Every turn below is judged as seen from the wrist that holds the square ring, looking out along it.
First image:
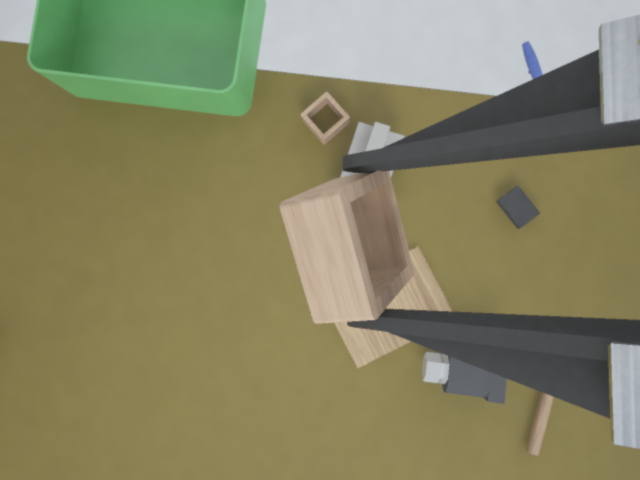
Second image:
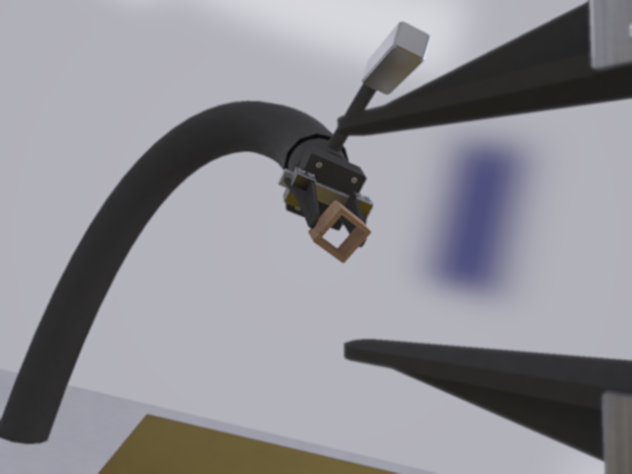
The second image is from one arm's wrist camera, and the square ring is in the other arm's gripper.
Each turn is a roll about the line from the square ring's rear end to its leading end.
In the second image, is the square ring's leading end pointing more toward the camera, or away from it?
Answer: toward
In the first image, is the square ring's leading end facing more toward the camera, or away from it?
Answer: away
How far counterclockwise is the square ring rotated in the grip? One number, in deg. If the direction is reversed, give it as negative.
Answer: 16
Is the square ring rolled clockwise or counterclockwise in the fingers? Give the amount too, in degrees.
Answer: counterclockwise, 16°
